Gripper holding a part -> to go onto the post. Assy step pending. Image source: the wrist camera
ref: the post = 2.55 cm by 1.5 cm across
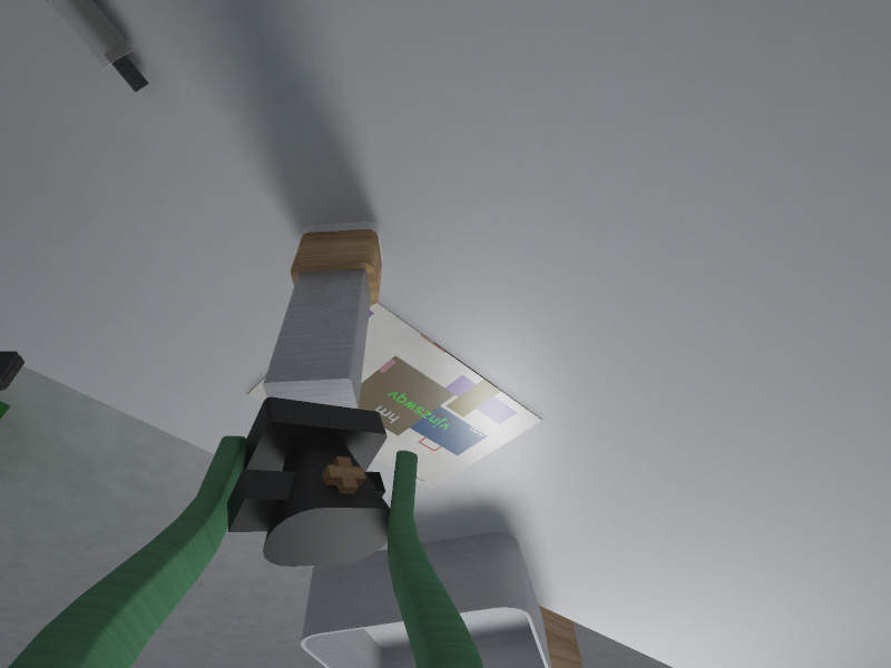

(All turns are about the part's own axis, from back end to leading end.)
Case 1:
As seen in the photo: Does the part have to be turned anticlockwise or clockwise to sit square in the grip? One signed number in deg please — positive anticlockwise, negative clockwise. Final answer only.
23
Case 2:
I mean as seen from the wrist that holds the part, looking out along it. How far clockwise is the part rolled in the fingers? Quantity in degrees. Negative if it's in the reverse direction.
23
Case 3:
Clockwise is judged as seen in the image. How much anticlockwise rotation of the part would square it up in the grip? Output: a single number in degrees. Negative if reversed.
23
